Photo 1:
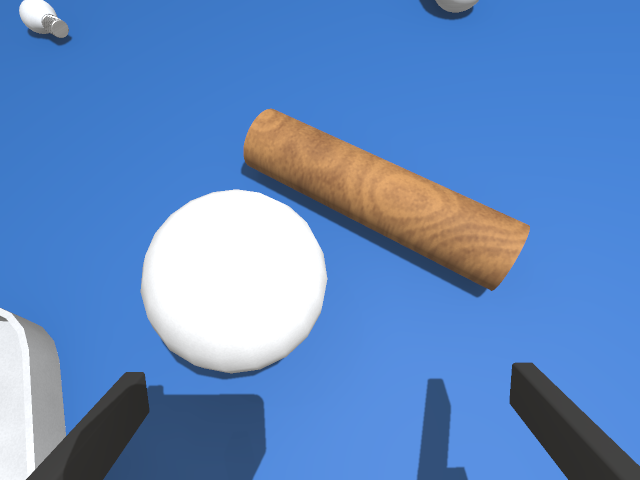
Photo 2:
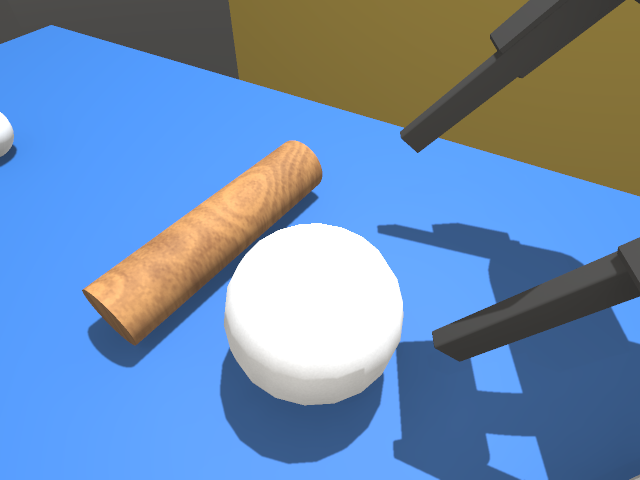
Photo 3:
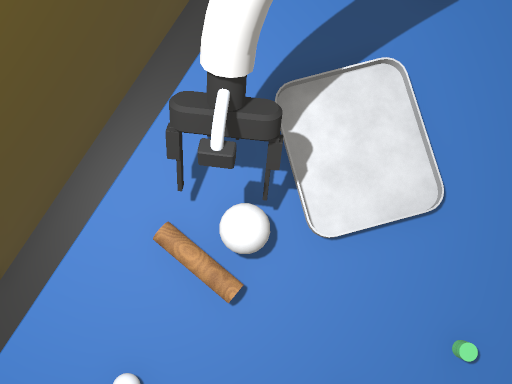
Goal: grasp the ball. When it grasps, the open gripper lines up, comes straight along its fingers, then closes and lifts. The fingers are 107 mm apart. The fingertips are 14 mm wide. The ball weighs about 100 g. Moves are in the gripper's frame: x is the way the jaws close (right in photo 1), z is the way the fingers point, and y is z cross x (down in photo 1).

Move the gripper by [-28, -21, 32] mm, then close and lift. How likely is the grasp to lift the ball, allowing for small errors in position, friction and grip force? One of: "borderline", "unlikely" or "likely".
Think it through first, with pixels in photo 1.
Open fingertips: [102, 291] and [394, 283]
Their height above the table: 42 mm
Way in: clear.
The fingers overlap it by 25 mm from their tips.
Width at the pads: 64 mm
Once gripped, the pads press on it about 15° from head-on.
Weight: about 100 g
Center of mass: [238, 279]
The pads can hold that.
Answer: likely
